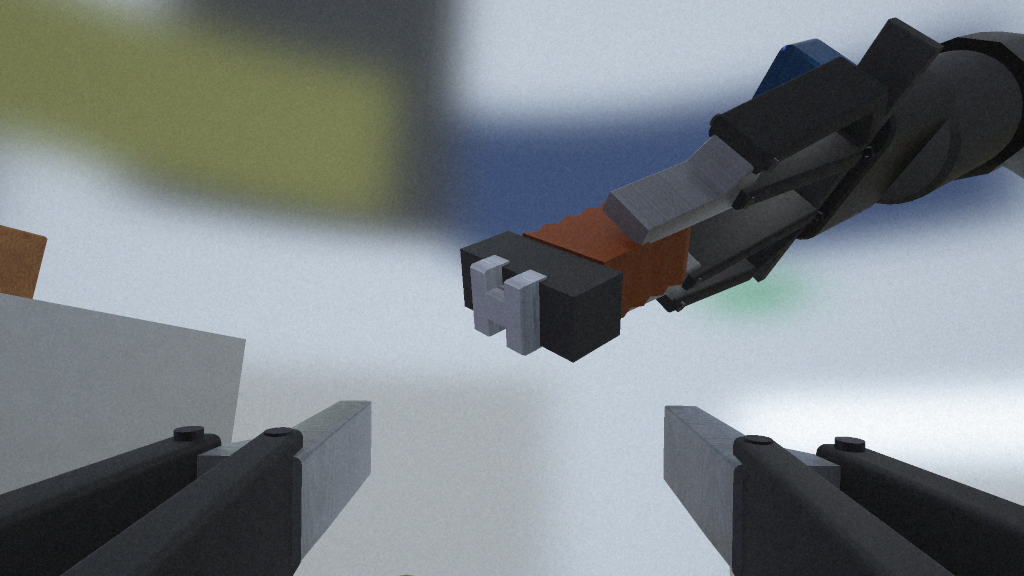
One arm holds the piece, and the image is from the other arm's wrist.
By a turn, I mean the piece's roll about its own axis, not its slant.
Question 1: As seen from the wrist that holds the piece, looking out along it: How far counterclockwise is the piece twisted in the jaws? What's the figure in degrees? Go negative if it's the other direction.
-25.9
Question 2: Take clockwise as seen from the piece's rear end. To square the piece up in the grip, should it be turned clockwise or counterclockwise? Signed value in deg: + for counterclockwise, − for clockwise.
25.9
